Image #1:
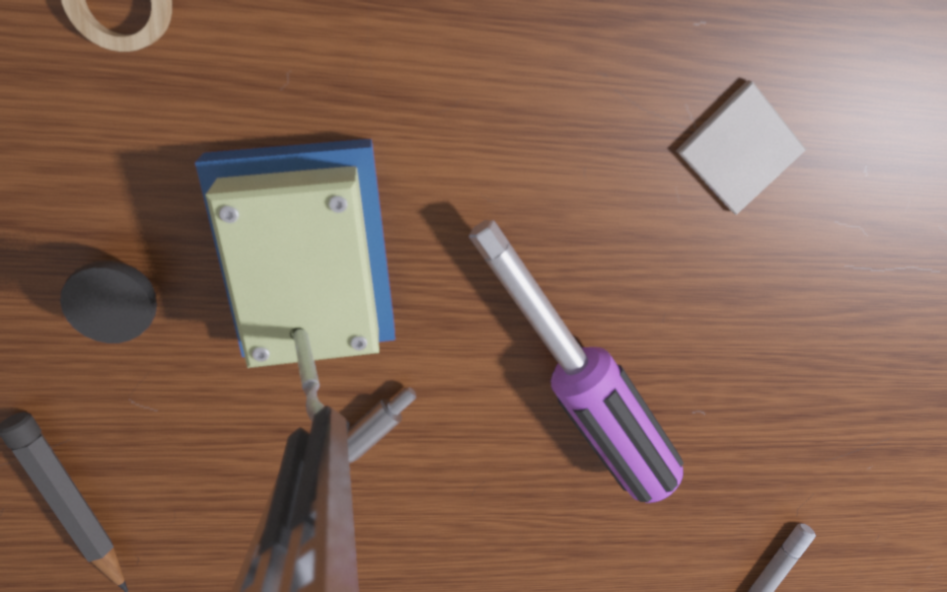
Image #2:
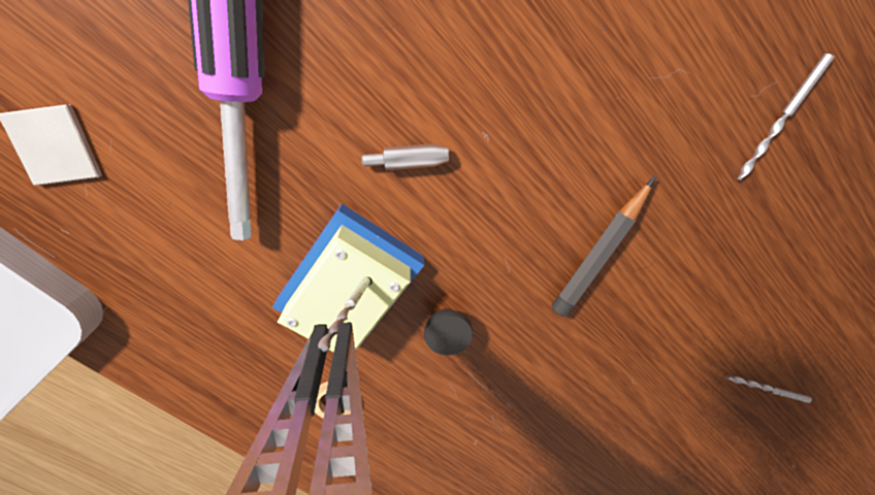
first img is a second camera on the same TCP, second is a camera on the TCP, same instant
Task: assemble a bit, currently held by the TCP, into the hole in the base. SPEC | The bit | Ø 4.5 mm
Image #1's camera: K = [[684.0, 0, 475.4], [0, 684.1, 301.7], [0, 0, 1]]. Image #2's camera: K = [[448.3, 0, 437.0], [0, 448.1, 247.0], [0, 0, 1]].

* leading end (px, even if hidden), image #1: (300, 335)
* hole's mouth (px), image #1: (298, 334)
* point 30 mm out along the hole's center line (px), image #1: (287, 388)
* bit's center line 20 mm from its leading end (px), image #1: (307, 369)
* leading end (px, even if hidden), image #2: (365, 280)
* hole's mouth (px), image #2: (367, 281)
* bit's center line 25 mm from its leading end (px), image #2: (352, 301)
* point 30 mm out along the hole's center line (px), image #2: (360, 315)
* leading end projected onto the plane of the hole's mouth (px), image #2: (366, 280)
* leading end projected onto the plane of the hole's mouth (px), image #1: (300, 334)
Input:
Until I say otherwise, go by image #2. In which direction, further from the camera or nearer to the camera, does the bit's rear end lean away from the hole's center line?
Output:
nearer
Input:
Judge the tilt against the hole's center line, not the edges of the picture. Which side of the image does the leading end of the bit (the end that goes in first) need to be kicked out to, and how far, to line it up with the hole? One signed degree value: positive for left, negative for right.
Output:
9°
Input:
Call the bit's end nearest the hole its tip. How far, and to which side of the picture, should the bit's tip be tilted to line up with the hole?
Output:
9° to the left
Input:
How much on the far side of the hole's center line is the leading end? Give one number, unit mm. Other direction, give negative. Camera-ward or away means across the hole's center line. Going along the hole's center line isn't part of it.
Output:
0
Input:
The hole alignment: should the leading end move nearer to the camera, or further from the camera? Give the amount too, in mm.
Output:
0 mm
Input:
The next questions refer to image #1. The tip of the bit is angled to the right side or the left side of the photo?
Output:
It is angled to the left side.
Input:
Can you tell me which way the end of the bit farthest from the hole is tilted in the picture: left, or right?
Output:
Right
